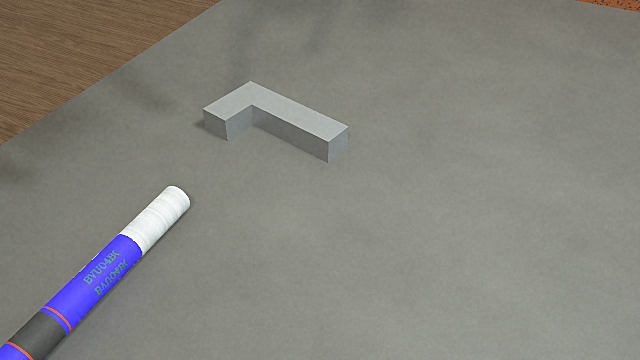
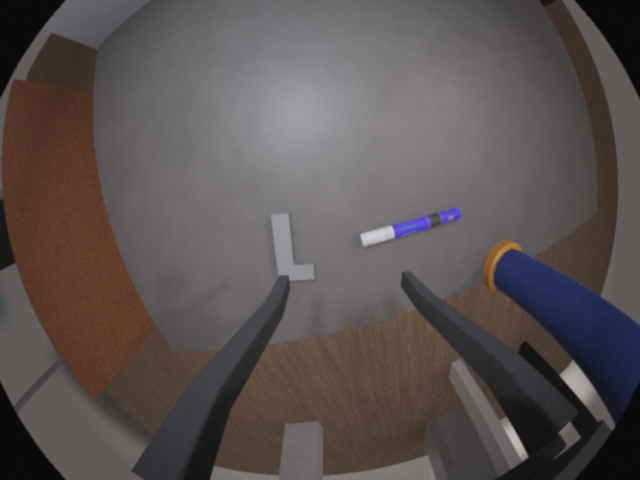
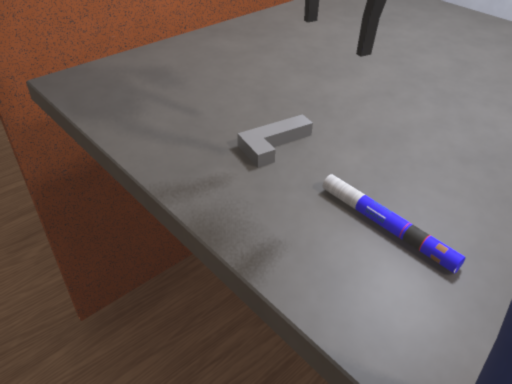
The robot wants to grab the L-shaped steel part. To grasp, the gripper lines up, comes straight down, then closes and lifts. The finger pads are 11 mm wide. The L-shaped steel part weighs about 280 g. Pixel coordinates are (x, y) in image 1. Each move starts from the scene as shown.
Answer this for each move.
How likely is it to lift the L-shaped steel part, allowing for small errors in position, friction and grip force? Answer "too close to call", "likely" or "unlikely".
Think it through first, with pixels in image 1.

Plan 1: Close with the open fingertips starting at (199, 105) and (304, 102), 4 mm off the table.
Way in: clear.
The fingers overlap it by 12 mm from their tips.
They meet a corner or a slope.
That's too steep for friction to hold.
Answer: unlikely

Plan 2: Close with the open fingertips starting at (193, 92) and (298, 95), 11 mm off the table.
Way in: clear.
The fingers overlap it by 6 mm from their tips.
They only catch its edge, so the first finger pushes it aside.
Answer: unlikely
